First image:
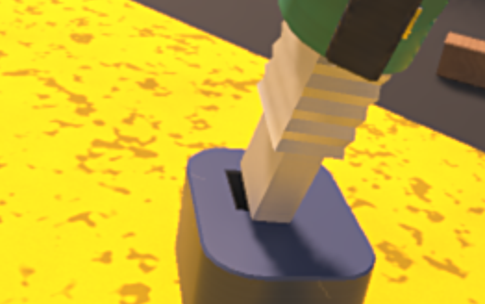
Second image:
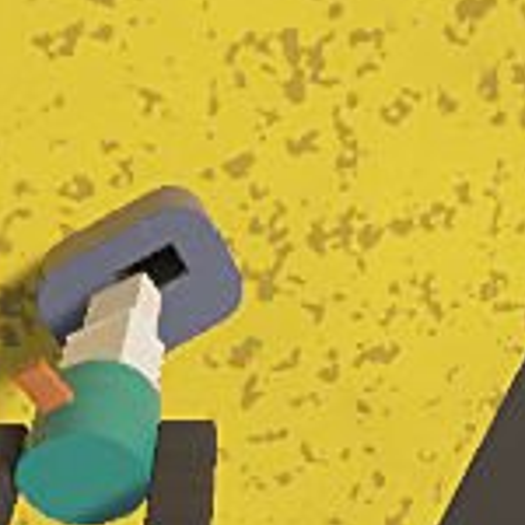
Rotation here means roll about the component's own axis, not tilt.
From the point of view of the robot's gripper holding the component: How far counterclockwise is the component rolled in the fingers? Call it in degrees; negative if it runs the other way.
27
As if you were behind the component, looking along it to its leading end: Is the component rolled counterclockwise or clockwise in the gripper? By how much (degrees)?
counterclockwise, 27°
